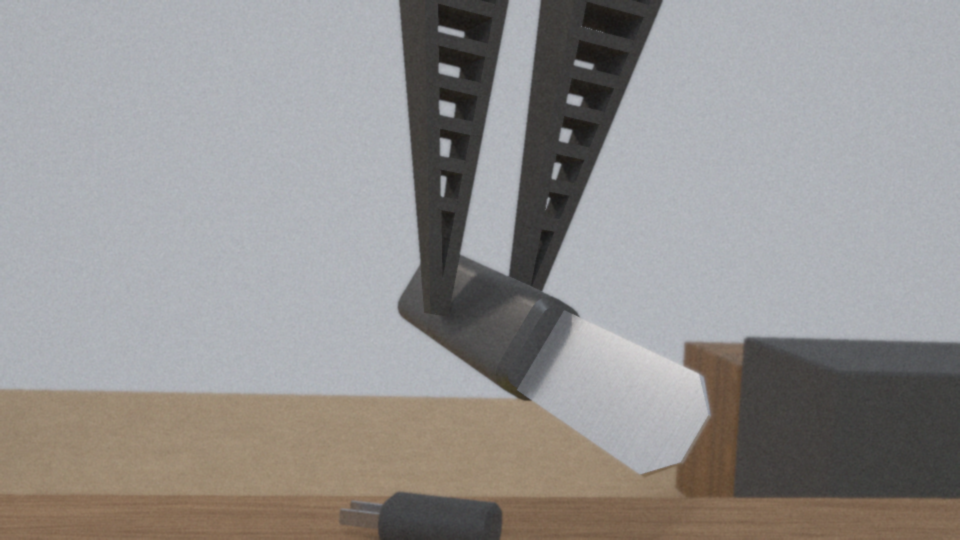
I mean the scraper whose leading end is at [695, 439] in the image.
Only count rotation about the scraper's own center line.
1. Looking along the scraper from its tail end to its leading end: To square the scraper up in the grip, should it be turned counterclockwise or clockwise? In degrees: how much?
clockwise, 21°
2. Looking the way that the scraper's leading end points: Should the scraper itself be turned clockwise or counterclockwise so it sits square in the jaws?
clockwise
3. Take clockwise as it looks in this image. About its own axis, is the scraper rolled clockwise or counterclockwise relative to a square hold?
clockwise
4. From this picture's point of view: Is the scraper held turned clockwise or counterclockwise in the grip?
clockwise
